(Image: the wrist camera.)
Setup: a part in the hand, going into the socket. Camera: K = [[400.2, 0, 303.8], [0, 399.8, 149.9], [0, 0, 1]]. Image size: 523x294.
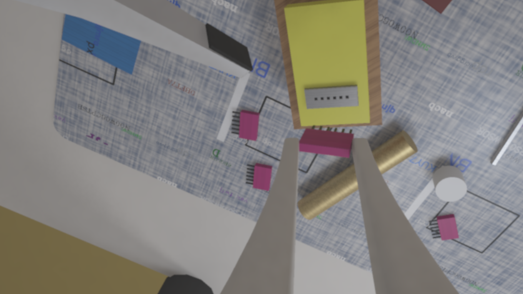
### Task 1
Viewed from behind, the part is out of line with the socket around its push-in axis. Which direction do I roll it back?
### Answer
Counterclockwise
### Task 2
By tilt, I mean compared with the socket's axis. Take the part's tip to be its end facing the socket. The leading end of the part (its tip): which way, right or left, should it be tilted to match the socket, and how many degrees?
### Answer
Left, 6°
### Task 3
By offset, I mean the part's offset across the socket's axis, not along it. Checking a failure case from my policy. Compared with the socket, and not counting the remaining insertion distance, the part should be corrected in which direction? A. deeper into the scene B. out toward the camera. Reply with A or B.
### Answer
A
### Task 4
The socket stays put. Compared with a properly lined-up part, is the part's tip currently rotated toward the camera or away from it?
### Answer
The tip is rotated 3° toward the camera.
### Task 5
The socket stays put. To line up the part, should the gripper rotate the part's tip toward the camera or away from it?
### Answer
Rotate the tip 3° away from the camera.
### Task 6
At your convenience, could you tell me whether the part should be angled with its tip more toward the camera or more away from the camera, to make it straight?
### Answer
Away
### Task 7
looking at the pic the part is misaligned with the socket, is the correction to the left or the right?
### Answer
to the left
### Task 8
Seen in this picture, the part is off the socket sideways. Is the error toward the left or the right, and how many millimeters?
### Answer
Toward the right, 4 mm
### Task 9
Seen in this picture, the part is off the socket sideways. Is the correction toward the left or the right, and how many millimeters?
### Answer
Toward the left, 4 mm
